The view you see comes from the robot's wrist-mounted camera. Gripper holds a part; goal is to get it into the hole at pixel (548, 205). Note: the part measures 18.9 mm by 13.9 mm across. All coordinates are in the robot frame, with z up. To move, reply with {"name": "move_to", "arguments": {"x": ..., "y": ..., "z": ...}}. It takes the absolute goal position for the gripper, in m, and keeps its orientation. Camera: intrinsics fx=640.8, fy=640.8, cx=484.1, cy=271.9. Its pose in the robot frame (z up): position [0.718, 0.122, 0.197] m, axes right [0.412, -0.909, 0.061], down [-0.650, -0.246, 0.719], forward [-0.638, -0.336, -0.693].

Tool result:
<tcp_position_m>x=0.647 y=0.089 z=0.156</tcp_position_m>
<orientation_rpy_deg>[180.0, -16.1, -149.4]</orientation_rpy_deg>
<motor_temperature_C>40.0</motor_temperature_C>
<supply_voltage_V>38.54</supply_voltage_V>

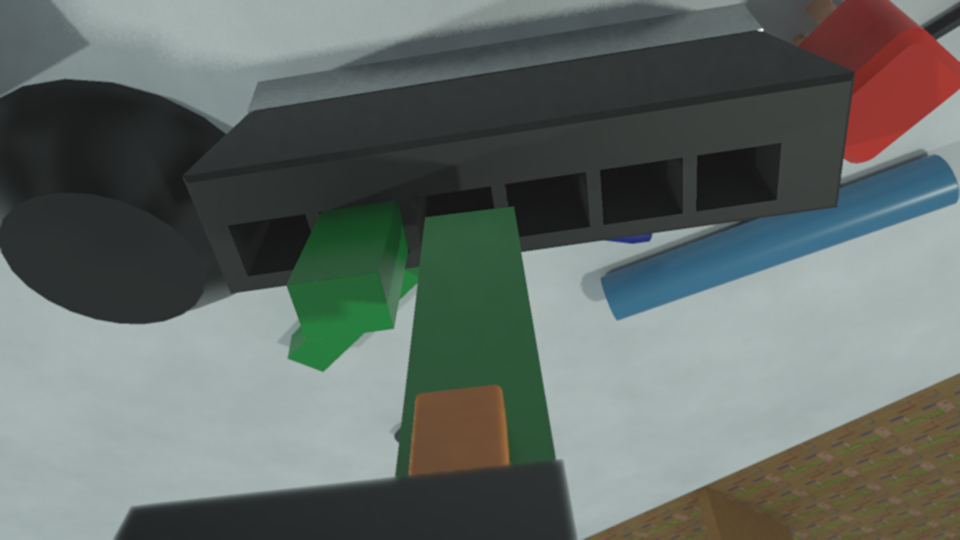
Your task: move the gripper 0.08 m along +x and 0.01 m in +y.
{"name": "move_to", "arguments": {"x": 0.727, "y": 0.099, "z": 0.156}}
